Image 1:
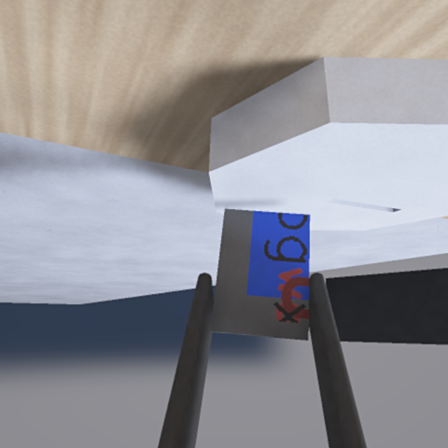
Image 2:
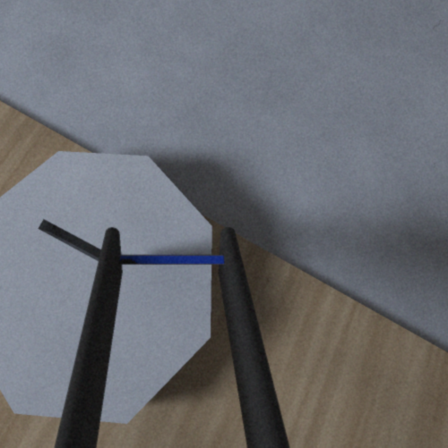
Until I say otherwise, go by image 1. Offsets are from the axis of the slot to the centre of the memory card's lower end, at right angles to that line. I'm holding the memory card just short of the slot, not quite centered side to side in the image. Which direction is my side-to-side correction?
Rightward.
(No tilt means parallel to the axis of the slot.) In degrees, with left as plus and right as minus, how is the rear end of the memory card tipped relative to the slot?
+4°
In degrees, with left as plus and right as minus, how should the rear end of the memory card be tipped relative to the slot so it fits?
-4°
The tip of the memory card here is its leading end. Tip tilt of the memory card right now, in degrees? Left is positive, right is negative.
-4°
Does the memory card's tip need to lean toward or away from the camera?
It needs to lean toward the camera.
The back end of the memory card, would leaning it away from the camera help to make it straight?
Yes
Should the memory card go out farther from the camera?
Yes
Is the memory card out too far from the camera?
No
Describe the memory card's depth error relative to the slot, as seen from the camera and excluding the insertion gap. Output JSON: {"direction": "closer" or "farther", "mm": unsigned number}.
{"direction": "closer", "mm": 9.9}
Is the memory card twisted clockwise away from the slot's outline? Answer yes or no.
No
